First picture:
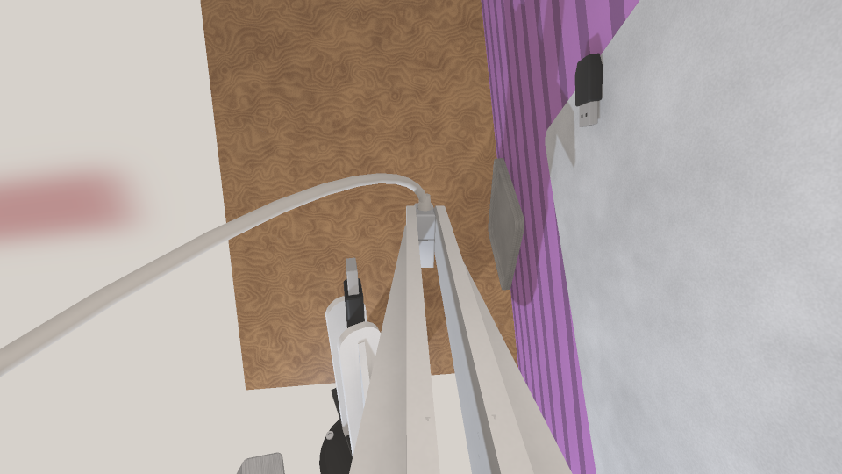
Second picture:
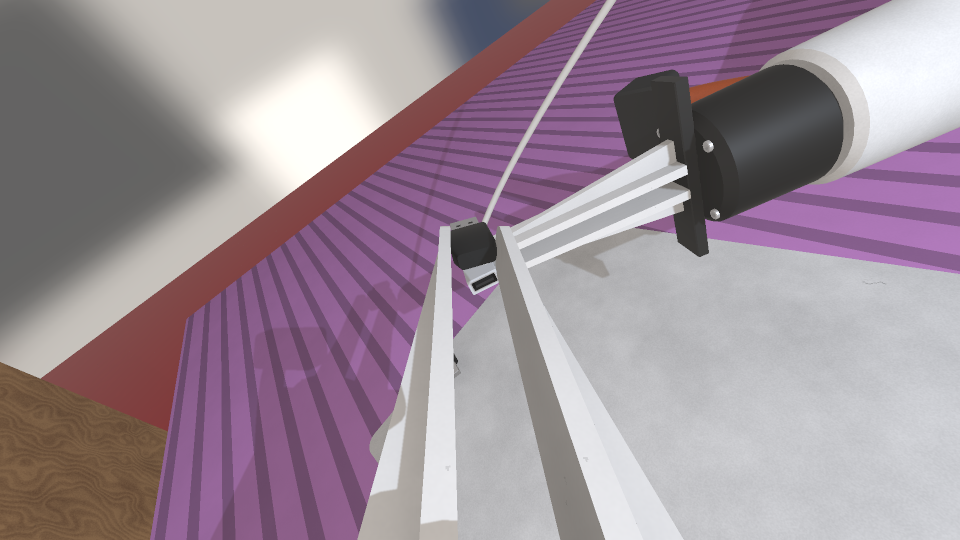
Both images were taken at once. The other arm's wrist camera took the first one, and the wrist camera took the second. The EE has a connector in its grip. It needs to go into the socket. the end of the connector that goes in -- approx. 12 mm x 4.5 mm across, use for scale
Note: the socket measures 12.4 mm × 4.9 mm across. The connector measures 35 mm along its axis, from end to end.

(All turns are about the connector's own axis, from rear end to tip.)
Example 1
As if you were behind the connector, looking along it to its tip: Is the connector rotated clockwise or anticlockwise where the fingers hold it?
anticlockwise
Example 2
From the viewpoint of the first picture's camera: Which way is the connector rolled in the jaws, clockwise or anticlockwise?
clockwise
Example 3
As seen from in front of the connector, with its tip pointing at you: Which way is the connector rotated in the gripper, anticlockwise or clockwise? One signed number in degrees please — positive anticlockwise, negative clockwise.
-14.1
